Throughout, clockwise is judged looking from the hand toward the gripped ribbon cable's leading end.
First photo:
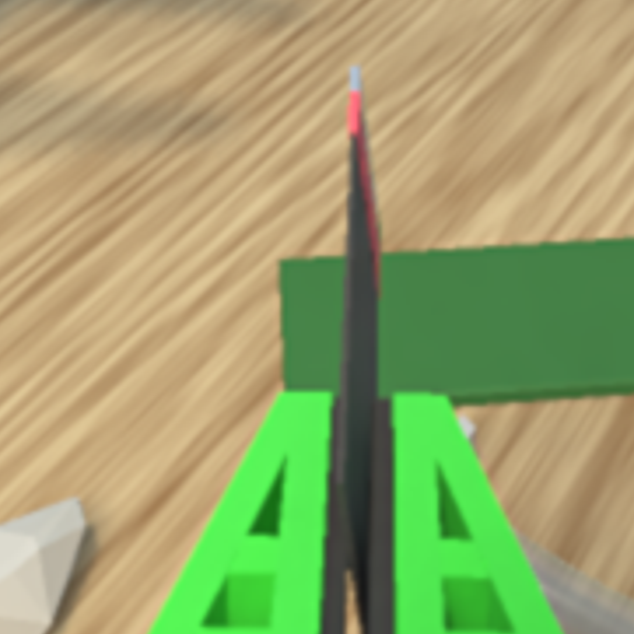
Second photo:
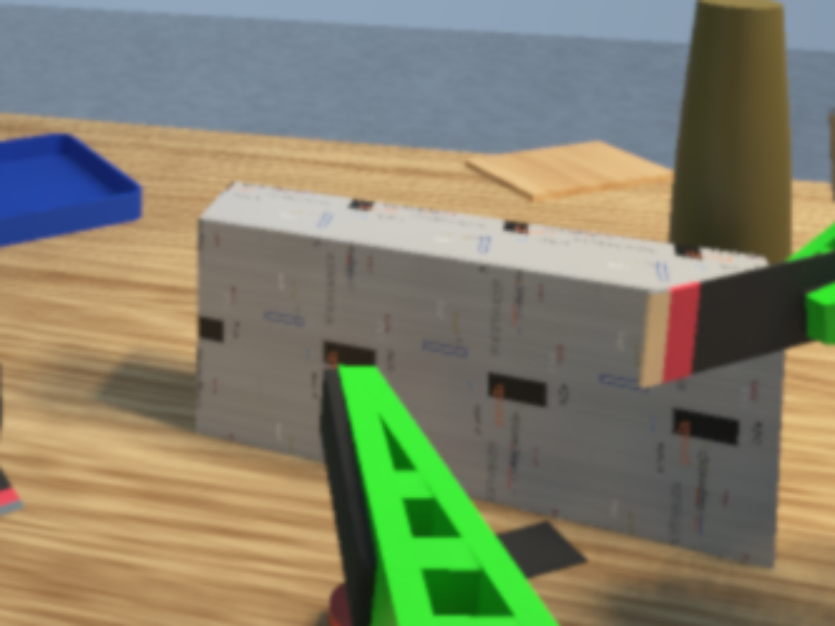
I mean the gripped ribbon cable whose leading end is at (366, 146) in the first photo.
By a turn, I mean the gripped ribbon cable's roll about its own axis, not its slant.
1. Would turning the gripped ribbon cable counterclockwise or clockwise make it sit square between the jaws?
clockwise
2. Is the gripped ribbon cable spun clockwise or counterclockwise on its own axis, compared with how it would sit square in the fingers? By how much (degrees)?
counterclockwise, 8°
